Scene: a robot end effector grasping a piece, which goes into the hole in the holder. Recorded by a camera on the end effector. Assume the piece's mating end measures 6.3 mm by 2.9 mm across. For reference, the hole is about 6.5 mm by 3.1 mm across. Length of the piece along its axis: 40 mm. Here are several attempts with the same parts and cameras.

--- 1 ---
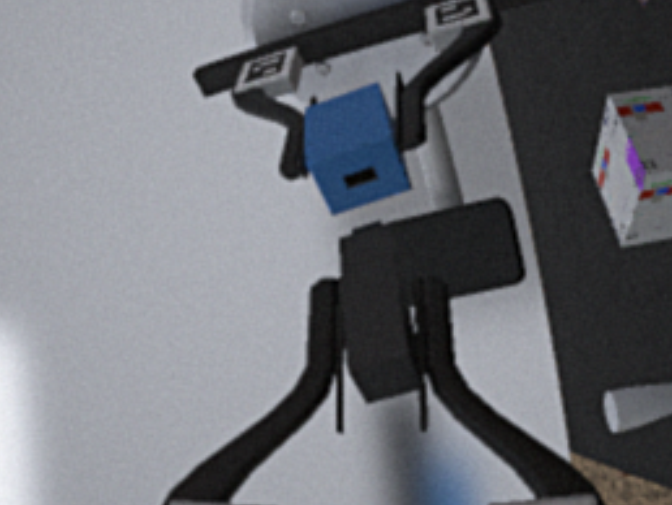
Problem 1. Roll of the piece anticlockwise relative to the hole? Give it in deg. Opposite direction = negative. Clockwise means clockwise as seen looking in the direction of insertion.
-1
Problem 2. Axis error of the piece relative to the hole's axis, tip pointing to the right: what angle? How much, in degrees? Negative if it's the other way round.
1
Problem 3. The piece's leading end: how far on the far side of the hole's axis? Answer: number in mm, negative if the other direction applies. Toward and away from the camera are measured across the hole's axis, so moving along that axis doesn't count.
5.0
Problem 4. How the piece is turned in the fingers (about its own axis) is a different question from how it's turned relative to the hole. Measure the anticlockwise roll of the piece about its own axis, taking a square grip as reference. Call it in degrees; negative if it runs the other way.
18
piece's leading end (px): (368, 229)
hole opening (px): (360, 177)

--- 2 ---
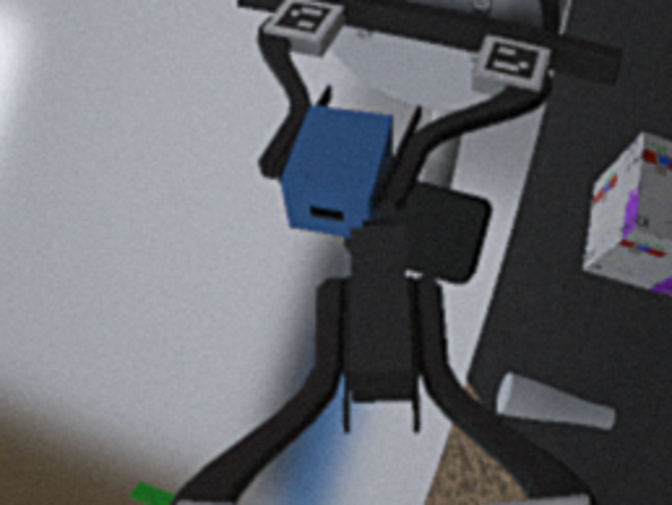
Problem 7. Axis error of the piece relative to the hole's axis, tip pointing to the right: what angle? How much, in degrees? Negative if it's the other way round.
-10
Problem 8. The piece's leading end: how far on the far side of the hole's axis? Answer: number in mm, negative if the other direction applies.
-3.1
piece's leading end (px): (377, 224)
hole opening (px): (326, 214)

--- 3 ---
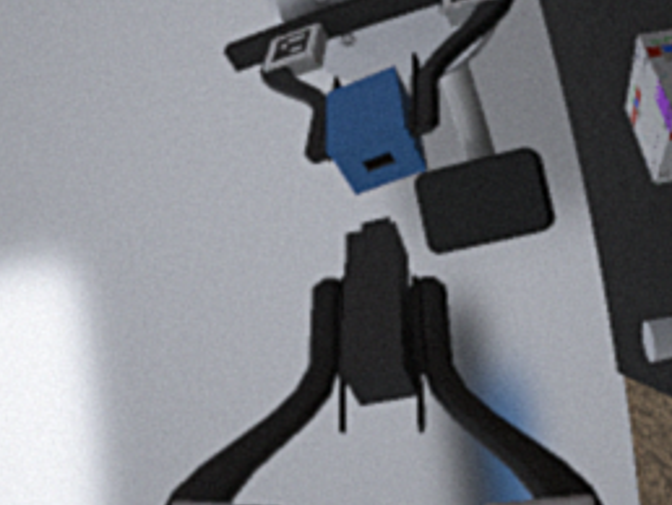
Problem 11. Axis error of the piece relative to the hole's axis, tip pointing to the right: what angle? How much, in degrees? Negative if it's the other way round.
3
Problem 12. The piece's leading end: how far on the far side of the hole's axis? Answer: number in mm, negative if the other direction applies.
-2.9
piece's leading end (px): (376, 224)
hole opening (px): (378, 162)

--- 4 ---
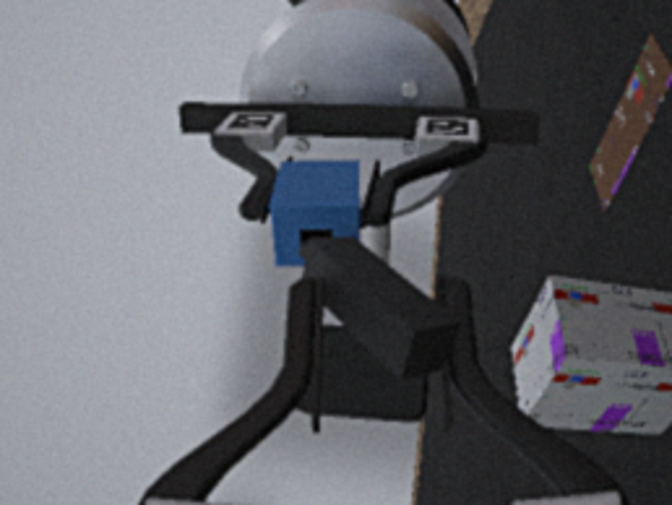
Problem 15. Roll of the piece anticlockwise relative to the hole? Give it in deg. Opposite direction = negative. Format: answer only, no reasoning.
-14
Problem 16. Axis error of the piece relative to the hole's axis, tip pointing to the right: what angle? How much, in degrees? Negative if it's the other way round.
-32
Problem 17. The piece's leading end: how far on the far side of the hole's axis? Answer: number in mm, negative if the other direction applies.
-1.2
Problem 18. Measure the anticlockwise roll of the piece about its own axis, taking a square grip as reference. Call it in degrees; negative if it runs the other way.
-15
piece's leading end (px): (312, 246)
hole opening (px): (316, 237)

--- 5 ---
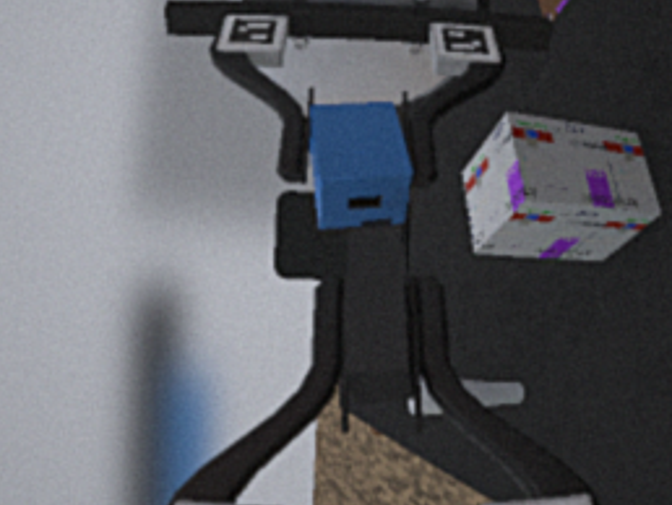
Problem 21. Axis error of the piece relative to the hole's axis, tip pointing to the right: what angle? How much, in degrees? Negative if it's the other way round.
7
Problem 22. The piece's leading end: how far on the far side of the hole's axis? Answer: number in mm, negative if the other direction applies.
0.4
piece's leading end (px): (377, 224)
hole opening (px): (365, 202)
